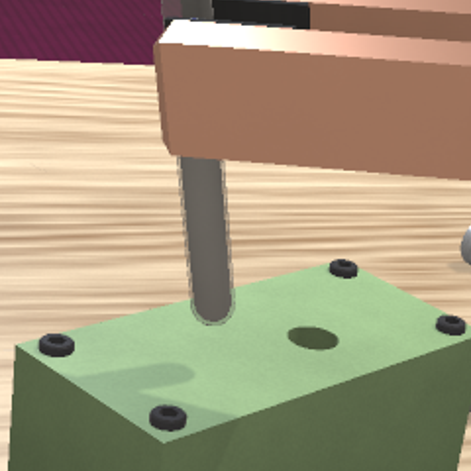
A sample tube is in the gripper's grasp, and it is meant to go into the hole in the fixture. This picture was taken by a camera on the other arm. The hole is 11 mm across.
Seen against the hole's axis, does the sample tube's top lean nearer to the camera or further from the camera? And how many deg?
10° nearer
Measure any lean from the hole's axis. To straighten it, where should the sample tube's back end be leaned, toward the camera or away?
It should be leaned away from the camera.
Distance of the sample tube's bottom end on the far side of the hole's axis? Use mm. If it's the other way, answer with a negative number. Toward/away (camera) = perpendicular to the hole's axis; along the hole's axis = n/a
-20.0
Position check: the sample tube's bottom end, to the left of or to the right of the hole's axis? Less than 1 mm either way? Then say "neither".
left
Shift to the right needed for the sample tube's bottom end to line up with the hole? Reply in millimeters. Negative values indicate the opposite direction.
20.0
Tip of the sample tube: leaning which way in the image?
Right
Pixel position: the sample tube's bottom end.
x=214, y=322
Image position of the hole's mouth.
x=313, y=338
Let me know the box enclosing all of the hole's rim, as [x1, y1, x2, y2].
[287, 326, 338, 349]
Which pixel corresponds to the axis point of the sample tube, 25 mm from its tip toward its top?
x=204, y=210
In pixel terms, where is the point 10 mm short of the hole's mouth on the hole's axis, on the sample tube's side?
x=319, y=294
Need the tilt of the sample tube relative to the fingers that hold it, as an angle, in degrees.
90
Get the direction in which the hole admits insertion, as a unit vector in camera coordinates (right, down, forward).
[-0.17, 0.89, 0.43]
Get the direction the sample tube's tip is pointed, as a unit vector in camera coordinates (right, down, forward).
[-0.02, 0.81, 0.59]
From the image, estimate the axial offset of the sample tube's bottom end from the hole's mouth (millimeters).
10.1
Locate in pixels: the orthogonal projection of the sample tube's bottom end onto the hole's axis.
x=319, y=294
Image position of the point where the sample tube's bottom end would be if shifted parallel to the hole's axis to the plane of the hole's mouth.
x=208, y=368
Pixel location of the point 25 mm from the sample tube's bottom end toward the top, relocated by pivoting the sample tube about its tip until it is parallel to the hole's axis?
x=228, y=202
